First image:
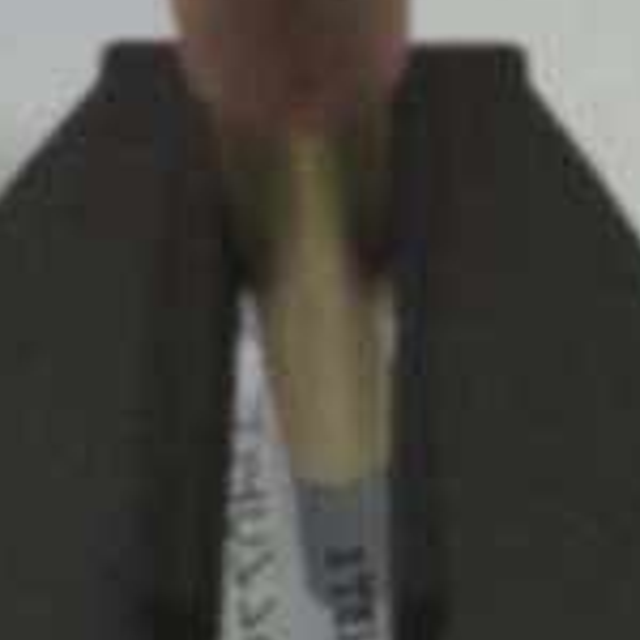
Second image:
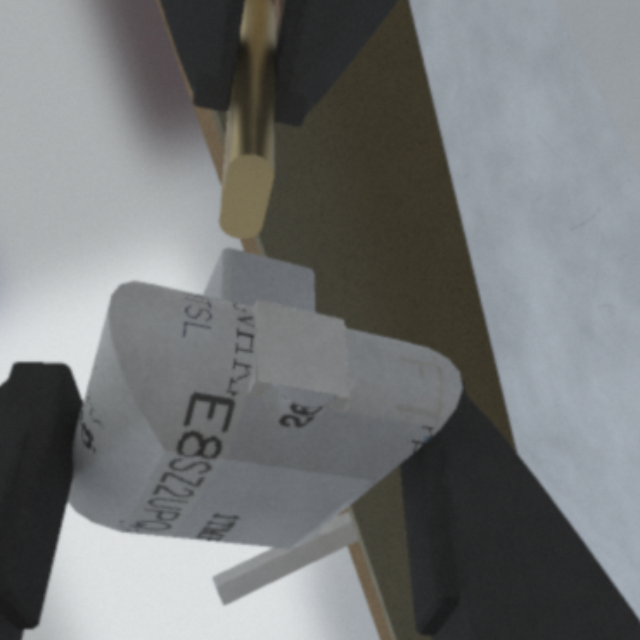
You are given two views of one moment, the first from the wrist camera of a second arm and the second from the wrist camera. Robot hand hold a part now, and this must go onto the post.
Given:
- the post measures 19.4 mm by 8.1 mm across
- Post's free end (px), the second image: [245, 199]
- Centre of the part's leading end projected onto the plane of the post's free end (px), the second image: [248, 185]
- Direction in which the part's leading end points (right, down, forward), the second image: [-0.03, -0.85, 0.53]
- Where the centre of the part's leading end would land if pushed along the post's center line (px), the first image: [334, 397]
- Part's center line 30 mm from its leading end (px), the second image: [238, 494]
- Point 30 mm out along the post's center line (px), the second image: [239, 328]
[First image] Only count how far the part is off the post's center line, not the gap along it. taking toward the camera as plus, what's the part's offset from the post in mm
+3.3 mm
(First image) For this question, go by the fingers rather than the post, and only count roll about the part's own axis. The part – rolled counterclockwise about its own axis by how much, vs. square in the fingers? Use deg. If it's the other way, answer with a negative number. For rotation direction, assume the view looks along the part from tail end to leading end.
-19
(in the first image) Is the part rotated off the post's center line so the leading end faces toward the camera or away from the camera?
Toward
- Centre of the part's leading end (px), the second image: [243, 309]
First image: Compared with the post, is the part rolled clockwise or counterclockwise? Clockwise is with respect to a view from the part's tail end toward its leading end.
Clockwise
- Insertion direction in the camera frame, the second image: [-0.02, -0.82, 0.57]
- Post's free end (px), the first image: [333, 354]
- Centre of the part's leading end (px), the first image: [342, 499]
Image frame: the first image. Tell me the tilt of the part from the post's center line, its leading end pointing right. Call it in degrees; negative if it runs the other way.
-1
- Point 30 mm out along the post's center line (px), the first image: [342, 465]
